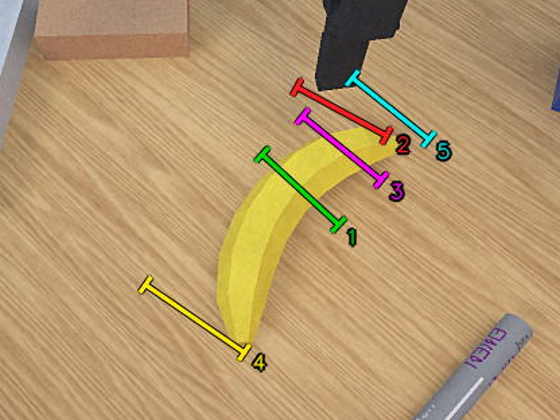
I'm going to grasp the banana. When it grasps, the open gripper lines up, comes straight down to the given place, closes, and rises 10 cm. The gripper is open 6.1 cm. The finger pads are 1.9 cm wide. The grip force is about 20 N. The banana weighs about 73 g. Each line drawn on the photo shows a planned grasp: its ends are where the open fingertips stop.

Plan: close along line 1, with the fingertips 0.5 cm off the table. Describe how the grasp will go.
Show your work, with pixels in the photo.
Open fingertips: [262, 154] and [338, 224]
Way in: clear.
The fingers overlap it by 2.2 cm from their tips.
Width at the pads: 3.1 cm
Once gripped, the pads press on it head-on.
Weight: about 73 g
Center of mass: [290, 206], 1.8 cm horizontally from the middle of where it's gripped
The pads can hold that.
Answer: It's held firmly, and lifts cleanly.
